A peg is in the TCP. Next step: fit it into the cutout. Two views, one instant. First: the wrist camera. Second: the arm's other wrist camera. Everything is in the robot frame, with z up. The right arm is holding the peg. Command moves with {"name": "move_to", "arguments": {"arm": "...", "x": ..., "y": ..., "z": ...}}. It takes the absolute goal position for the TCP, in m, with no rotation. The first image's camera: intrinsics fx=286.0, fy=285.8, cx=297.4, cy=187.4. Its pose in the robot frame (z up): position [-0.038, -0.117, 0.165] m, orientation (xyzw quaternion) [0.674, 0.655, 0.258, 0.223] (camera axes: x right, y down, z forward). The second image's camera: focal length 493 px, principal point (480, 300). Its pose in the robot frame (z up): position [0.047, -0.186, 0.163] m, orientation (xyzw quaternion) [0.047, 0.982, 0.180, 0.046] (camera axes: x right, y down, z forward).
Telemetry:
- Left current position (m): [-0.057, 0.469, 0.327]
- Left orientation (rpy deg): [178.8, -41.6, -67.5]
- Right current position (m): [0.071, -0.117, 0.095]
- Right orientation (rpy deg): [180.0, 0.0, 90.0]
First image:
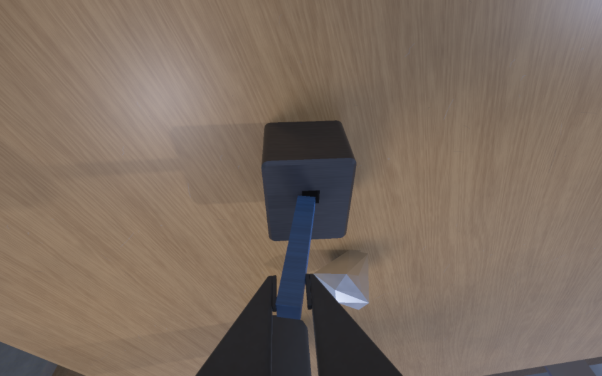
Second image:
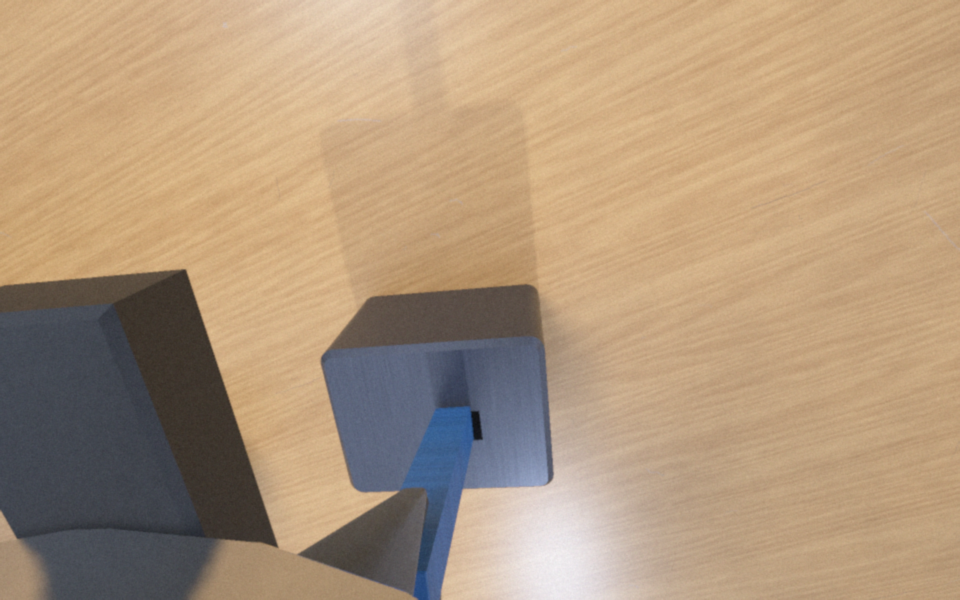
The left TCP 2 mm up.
{"name": "move_to", "arguments": {"arm": "left", "x": -0.057, "y": 0.469, "z": 0.329}}
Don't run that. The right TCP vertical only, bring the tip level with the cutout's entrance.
{"name": "move_to", "arguments": {"arm": "right", "x": 0.071, "y": -0.117, "z": 0.093}}
